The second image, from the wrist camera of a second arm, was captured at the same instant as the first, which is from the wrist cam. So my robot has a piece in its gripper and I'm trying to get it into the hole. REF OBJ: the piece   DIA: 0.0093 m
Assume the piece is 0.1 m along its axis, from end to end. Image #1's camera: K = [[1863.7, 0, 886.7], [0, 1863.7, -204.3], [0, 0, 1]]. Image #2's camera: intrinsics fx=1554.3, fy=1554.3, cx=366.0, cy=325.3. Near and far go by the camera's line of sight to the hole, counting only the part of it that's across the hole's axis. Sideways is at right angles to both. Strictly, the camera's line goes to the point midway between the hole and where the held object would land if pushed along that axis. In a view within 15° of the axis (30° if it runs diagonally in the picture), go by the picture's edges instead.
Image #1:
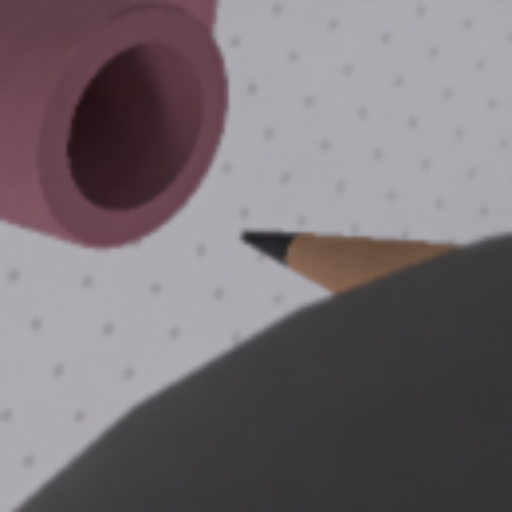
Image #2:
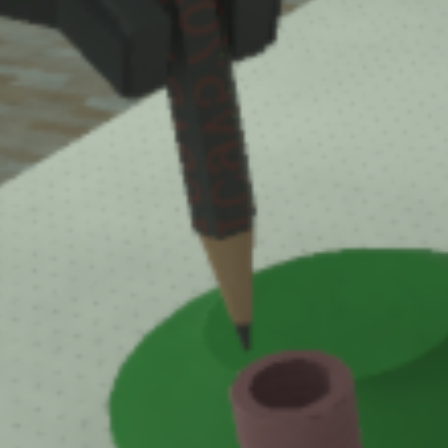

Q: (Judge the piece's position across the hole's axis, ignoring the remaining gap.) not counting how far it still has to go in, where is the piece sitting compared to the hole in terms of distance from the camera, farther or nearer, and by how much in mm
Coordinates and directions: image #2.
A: nearer, 3.6 mm
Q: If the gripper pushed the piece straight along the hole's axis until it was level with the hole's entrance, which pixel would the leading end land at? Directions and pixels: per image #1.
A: (146, 206)
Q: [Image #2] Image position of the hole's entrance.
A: (291, 384)
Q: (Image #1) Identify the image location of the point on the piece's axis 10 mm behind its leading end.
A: (350, 266)
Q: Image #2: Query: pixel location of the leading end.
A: (247, 349)
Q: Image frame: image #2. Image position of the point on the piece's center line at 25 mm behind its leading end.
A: (220, 198)
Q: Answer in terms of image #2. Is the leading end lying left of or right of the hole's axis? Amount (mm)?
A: 5.5 mm left
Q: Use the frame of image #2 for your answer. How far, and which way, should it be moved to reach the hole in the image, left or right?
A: 5.5 mm right
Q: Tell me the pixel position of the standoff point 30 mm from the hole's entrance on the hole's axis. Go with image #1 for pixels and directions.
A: (458, 212)
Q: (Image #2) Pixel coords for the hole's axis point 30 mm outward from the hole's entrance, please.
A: (264, 210)
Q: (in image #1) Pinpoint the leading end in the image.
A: (245, 235)
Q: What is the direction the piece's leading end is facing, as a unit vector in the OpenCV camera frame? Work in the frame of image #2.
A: [0.10, 0.82, 0.56]
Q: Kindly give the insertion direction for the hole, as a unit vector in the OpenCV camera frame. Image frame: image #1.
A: [-0.89, -0.12, 0.43]
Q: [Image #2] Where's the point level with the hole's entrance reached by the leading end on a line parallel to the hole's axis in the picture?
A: (256, 404)
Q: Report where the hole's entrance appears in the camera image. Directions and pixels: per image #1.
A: (138, 126)
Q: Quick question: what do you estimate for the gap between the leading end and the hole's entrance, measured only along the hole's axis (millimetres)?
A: 10.0
